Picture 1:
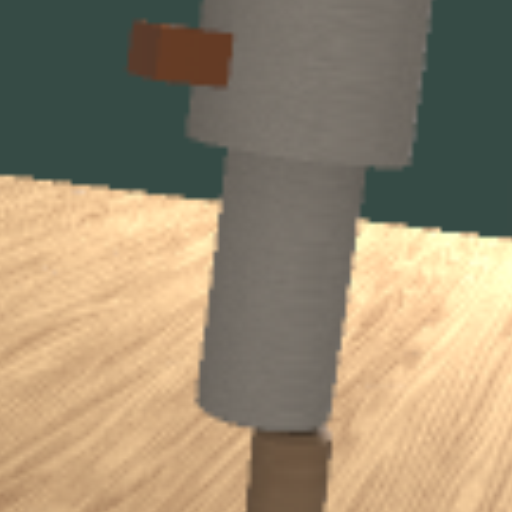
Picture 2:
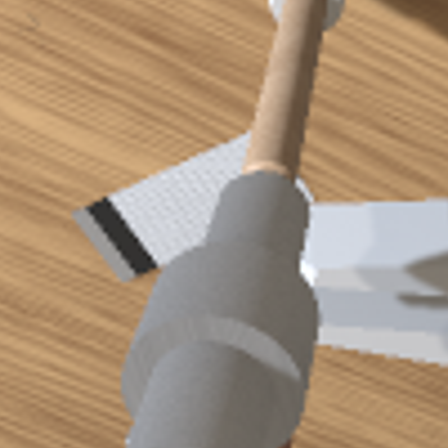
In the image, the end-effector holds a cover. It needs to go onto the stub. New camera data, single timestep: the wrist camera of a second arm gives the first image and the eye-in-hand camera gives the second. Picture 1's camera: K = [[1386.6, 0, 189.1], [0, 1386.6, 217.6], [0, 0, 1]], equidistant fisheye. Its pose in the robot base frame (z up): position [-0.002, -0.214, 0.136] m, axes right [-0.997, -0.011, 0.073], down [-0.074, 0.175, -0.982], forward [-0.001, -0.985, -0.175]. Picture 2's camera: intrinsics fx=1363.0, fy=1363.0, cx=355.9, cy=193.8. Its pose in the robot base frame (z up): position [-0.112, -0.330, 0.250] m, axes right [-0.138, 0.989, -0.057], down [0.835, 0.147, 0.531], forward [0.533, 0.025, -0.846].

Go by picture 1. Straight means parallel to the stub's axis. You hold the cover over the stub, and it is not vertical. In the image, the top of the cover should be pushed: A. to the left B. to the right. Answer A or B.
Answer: A

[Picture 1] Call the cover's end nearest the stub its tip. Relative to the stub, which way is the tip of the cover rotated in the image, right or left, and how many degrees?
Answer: Left, 3 degrees

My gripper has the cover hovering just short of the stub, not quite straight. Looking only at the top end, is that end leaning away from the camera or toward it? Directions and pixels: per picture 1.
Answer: Away from the camera.
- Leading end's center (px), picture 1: (262, 411)
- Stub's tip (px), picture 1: (293, 425)
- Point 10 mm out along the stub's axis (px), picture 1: (303, 322)
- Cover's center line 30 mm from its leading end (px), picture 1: (305, 91)
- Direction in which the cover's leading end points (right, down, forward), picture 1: [-0.12, 0.98, 0.14]
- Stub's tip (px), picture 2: (266, 187)
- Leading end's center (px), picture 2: (263, 211)
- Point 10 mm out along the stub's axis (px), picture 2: (258, 228)
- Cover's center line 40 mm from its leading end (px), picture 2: (213, 391)
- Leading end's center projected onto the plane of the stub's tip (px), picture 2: (264, 206)
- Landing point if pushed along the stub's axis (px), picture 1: (261, 423)

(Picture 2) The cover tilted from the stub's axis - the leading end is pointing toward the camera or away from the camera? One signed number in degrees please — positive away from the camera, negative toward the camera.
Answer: 3

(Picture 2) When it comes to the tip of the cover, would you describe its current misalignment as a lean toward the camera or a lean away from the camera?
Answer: Away
